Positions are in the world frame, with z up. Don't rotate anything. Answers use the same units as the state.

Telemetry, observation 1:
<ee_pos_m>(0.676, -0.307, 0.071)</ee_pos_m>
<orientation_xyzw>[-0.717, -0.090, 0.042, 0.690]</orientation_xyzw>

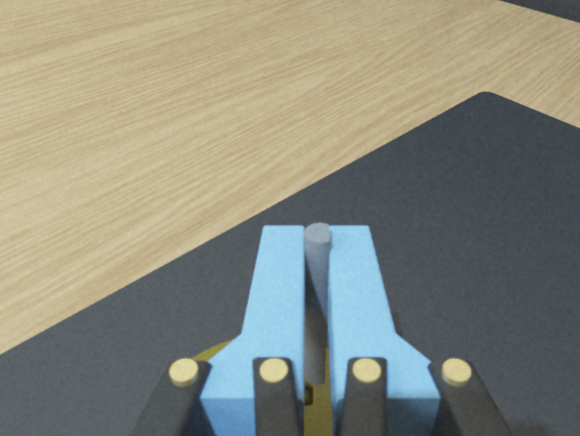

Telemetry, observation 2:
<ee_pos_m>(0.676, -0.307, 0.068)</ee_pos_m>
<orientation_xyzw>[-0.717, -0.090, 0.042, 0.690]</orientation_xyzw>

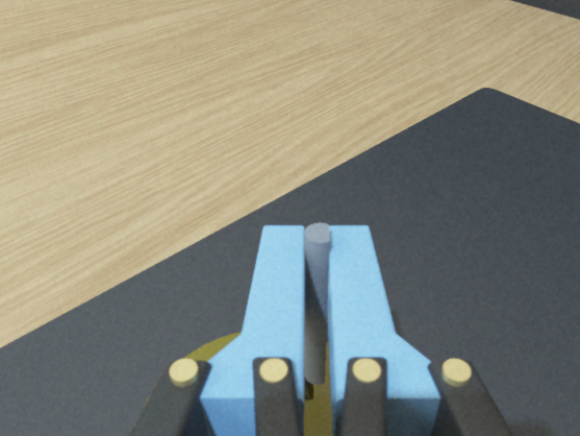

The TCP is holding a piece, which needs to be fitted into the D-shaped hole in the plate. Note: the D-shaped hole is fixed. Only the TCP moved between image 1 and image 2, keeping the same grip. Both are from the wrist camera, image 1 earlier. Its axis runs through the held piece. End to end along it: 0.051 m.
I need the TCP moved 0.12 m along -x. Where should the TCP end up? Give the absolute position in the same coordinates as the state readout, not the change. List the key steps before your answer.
Now at (0.676, -0.307, 0.068)
Move by (-0.120, 0.000, 0.000)
x: 0.676 - 0.120 = 0.556
y: -0.307 + 0.000 = -0.307
z: 0.068 + 0.000 = 0.068
Answer: (0.556, -0.307, 0.068)
